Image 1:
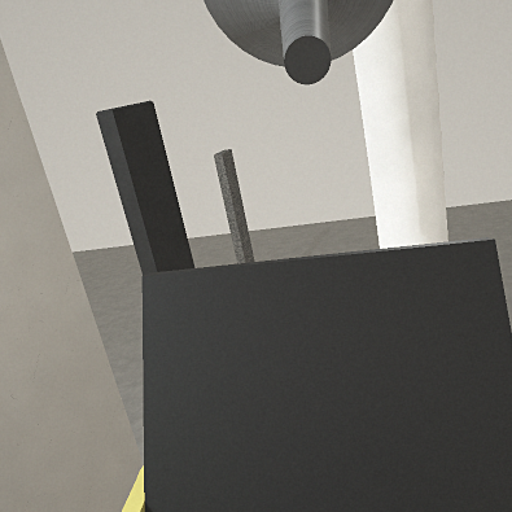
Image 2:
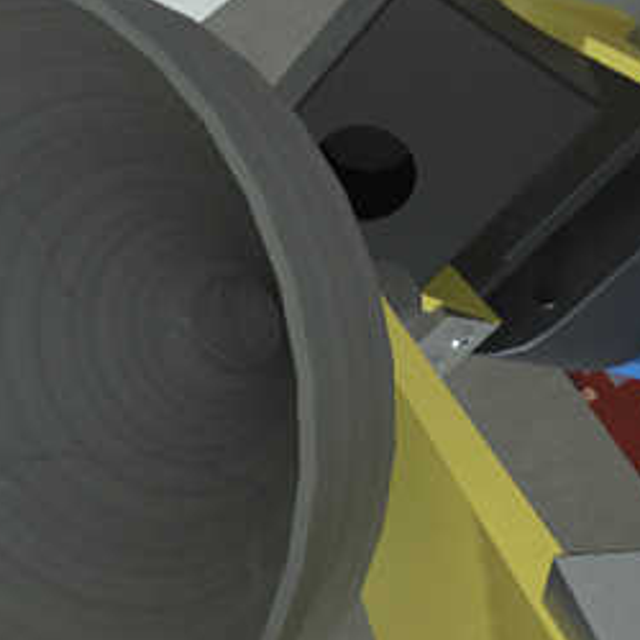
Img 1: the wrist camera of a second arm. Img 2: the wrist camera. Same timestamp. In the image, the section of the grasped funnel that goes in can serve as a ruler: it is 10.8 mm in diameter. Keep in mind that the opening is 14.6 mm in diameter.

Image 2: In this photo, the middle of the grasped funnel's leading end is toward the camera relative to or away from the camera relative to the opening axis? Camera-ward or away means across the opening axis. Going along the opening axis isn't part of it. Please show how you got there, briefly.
Image 2: tip at [381, 299], opening at [361, 173]
Image 1: tip at [307, 60], opening at [310, 300]
Let g be the gap along the axis, d the offset away from image 2's camera, and s the offset to the right in image 2
s ≈ 4.2 mm
In image 2 it looks 13.3 mm out along the axis: 0.32 g + 0.95 d - 0.03 s = 13.3
In image 1 it looks 43.6 mm out along the axis: 0.93 g + 0.2 d + 0.31 s = 43.6
Solving: g = 45.8 mm, d = -1.3 mm
Answer: toward
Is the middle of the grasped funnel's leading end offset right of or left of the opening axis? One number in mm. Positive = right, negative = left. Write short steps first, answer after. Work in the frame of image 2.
Tip at [381, 299], opening at [361, 173]
Gap along the axis ≈ 45.8 mm
Pushed straight in, it lands at [393, 169]
Its miss has a component of 31.7 px right
Scale that way ≈ 7.55 px/mm
Offset = 31.7 / 7.55 = 4.2 mm
Answer: 4.2
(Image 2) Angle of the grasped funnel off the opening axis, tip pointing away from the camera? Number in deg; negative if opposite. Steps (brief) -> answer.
Tip at [381, 299]
50 mm back along its center line: [130, 341]
If it were straight, that would be at [356, 572]
The difference has a component of 145.5 px toward the camera
At about 11.22 px/mm, that's 145.5 / 11.22 = 13.0 mm
Its back end leans asin(13.0 / 50) = 15° that way, so its tip points away from the camera
Answer: 15
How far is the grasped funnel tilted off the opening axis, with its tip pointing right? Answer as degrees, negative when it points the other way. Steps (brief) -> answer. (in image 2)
Tip at [381, 299]
50 mm back along its center line: [130, 341]
If it were straight, that would be at [356, 572]
The difference has a component of 253.9 px left
At about 13.59 px/mm, that's 253.9 / 13.59 = 18.7 mm
Its back end leans asin(18.7 / 50) = 22° that way, so its tip points right
Answer: 22
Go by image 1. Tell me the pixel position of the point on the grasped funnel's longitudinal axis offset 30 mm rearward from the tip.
[303, 5]
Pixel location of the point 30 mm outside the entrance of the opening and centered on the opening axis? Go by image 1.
[297, 146]
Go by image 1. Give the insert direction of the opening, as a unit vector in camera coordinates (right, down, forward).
[0.07, 0.96, -0.26]
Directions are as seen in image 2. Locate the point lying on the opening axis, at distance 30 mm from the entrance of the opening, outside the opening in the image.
[348, 251]
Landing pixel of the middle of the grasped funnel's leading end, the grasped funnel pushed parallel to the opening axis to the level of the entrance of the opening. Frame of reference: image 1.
[329, 291]
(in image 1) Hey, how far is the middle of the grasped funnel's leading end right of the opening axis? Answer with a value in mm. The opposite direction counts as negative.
3.3
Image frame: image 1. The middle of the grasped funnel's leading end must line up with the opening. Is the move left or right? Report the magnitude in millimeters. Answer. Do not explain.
left, 3.3 mm
